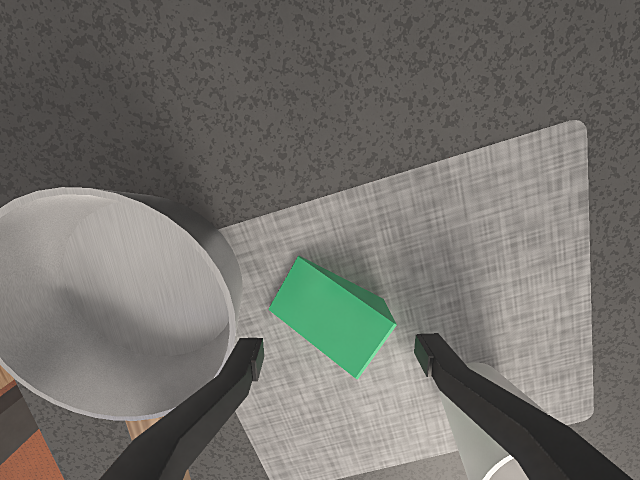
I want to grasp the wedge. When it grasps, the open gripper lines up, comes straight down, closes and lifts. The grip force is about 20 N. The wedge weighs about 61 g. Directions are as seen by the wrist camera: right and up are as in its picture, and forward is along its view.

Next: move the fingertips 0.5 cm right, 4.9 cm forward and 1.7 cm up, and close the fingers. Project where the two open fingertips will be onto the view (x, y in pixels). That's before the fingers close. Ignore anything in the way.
[286, 290] and [395, 288]

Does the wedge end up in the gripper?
No

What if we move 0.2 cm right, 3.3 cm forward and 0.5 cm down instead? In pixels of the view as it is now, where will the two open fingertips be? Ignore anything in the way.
[278, 333] and [398, 330]

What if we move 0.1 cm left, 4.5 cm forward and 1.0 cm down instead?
[276, 334] and [387, 331]

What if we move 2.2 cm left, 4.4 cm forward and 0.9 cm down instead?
[245, 333] and [356, 330]

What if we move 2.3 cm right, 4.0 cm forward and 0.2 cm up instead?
[313, 318] and [428, 315]
